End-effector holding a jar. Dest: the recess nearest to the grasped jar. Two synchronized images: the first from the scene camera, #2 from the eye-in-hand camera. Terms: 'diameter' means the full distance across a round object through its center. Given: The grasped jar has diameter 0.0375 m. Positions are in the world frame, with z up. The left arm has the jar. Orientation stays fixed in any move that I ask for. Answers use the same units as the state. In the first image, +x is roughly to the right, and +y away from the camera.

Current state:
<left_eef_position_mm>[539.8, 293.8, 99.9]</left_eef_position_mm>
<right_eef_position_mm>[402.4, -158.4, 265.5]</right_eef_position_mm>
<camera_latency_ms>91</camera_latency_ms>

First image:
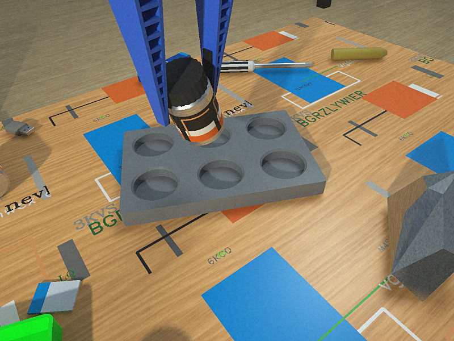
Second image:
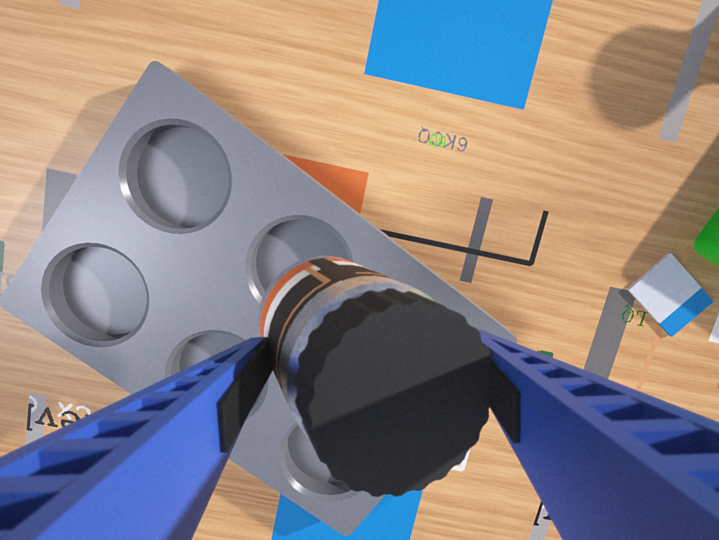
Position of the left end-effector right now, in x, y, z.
[539.8, 293.8, 99.9]

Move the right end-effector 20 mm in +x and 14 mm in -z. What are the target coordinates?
[422.4, -158.4, 251.5]

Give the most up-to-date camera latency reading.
91 ms
